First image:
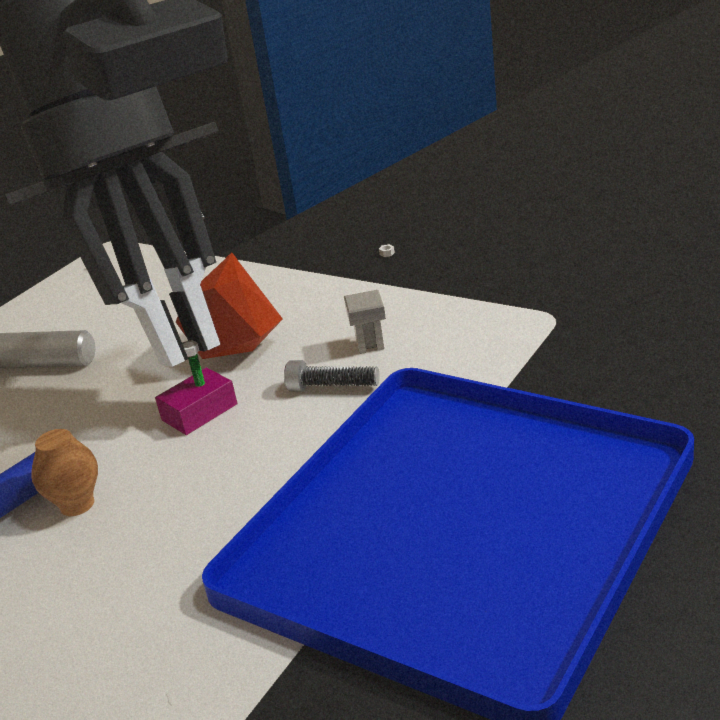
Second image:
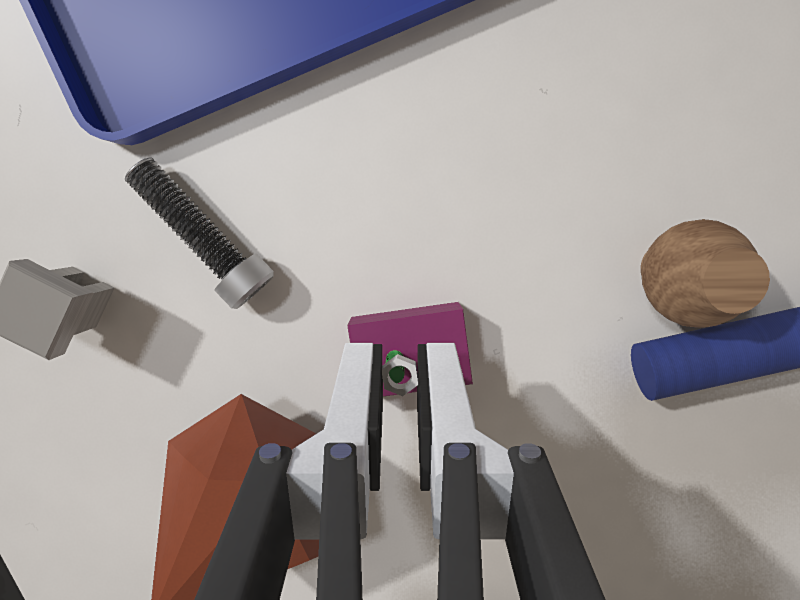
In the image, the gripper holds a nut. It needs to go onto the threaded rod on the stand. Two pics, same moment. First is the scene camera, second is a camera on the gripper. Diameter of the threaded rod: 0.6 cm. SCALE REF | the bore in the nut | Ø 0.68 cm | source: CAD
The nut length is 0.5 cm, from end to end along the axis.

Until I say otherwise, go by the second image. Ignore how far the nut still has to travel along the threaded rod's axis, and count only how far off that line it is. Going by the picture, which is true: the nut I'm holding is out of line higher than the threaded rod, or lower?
higher

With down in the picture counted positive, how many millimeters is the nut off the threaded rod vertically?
-1.6 mm

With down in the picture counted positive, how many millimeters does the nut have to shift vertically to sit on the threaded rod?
1.6 mm

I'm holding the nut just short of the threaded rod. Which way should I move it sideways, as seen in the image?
Left.

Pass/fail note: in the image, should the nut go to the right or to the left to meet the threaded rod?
To the left
